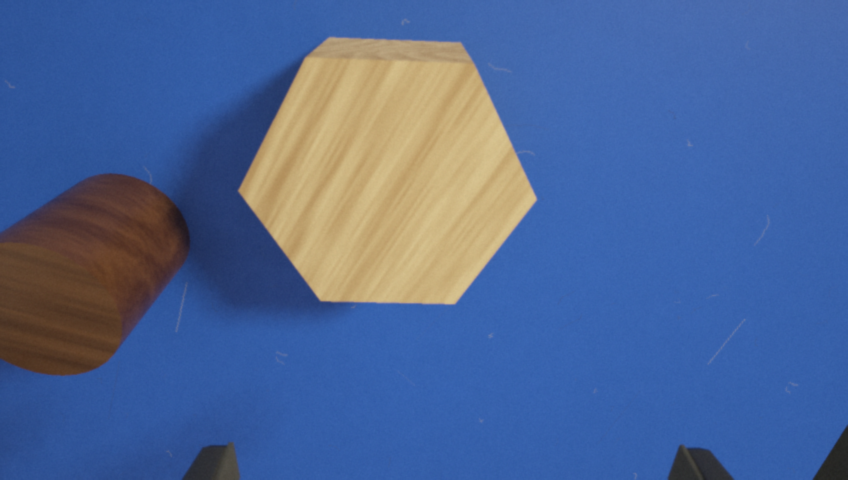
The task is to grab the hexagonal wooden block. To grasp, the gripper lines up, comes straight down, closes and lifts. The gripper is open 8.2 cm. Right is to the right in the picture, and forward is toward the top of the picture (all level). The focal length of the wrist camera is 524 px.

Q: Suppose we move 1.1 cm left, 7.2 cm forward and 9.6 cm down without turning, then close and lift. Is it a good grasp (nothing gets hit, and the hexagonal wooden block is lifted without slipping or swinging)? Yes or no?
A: No

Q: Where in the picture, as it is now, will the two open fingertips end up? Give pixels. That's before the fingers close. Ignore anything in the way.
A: [257, 1] and [544, 9]

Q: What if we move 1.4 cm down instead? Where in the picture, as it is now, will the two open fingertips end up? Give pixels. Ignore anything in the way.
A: [257, 403] and [644, 406]

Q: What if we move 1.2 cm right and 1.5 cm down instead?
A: [315, 400] and [698, 403]
